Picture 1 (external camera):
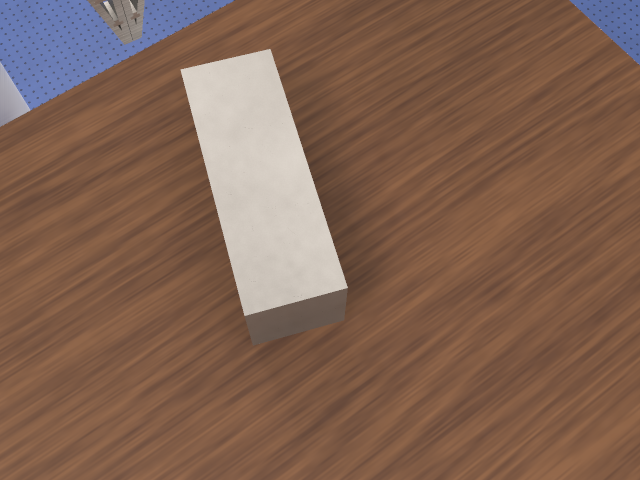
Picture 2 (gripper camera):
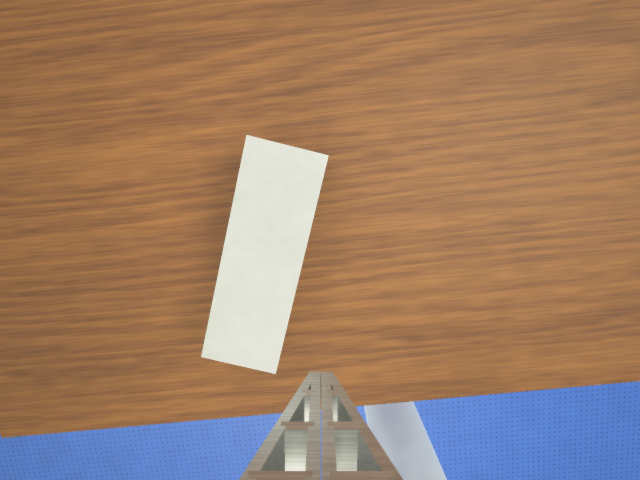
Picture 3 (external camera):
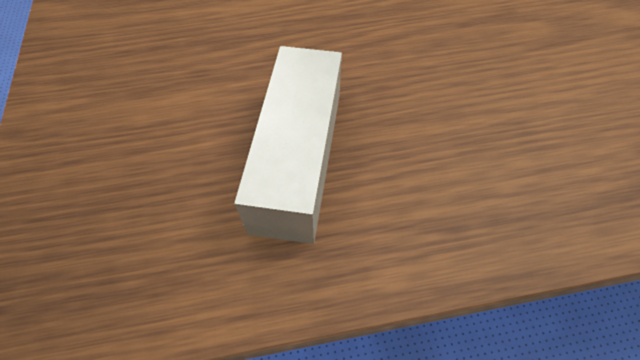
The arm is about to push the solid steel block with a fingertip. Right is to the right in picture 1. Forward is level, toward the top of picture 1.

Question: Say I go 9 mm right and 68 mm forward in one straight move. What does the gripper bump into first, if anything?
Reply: Nothing
